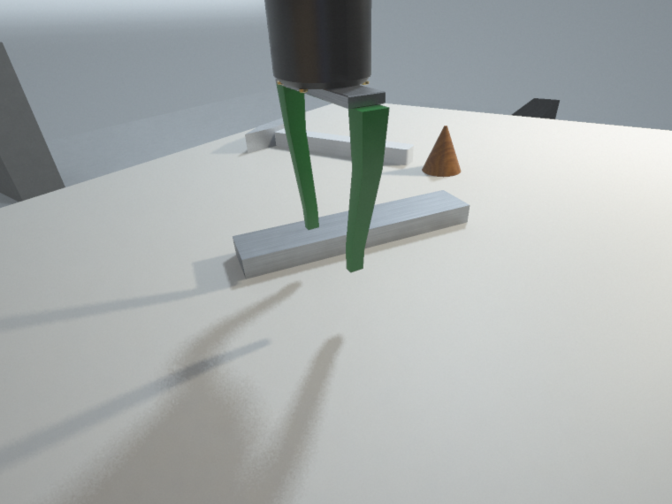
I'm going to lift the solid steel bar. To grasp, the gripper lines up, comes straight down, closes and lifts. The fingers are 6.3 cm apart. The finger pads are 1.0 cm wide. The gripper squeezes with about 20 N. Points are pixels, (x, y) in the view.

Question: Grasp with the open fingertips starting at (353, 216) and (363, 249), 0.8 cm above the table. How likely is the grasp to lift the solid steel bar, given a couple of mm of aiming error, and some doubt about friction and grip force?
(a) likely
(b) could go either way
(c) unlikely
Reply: b
